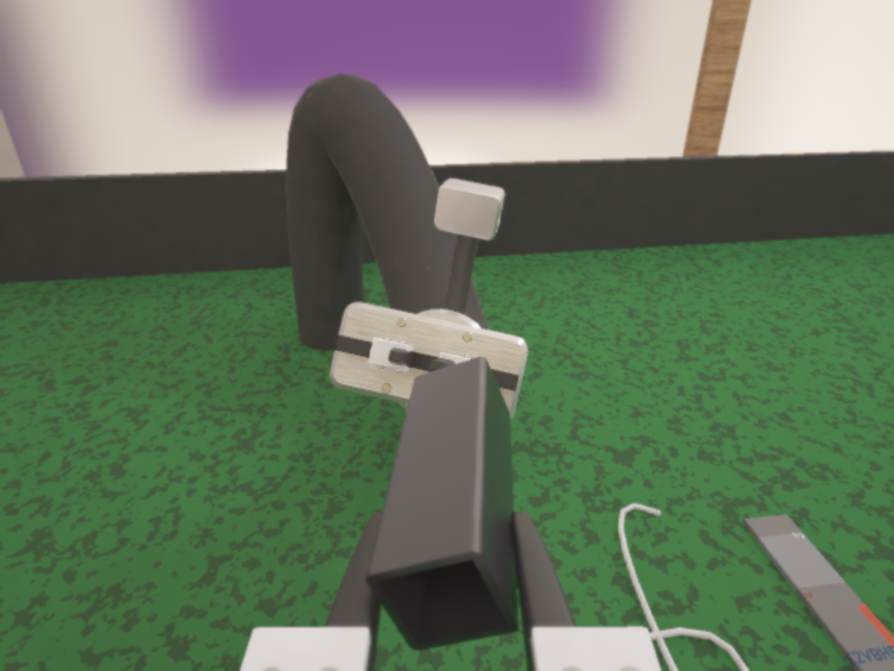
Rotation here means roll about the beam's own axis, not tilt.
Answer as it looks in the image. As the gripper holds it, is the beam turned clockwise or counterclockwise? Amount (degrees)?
counterclockwise, 22.2°
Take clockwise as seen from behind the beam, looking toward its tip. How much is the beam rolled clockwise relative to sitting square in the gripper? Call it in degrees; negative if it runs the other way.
-22.2
